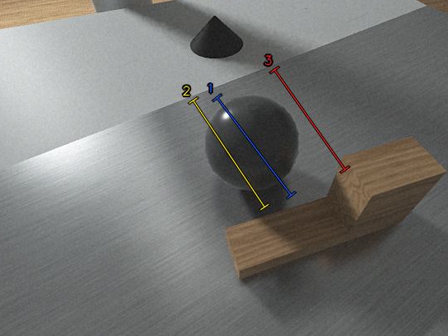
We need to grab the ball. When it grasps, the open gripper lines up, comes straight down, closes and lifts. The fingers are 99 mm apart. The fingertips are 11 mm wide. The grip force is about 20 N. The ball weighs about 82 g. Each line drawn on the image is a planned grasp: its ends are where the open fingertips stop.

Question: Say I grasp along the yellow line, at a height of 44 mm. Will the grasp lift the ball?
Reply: No
